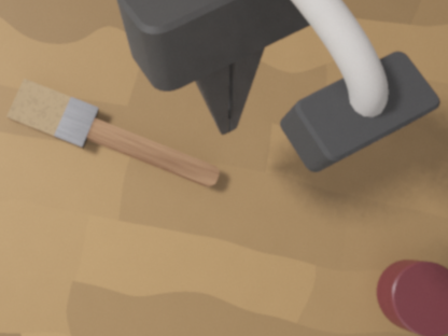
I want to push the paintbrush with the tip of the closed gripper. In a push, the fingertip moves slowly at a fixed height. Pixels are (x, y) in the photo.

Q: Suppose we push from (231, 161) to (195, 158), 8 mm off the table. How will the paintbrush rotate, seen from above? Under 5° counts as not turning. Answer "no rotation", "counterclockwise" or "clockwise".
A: no rotation
